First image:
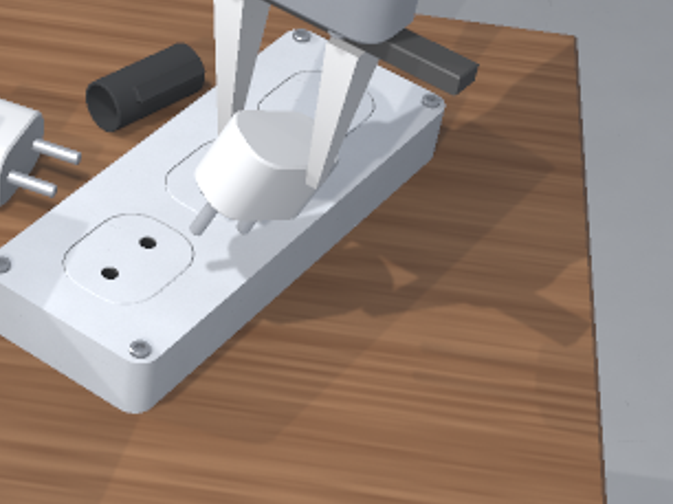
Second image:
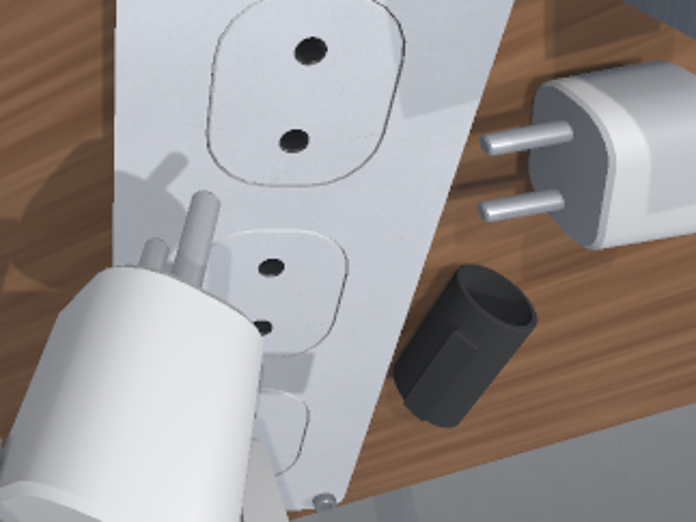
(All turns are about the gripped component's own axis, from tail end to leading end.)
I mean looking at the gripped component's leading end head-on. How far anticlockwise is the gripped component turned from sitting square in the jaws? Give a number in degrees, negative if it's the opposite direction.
+20

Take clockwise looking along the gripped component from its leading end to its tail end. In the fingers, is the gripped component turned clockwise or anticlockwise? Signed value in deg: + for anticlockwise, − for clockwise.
+20
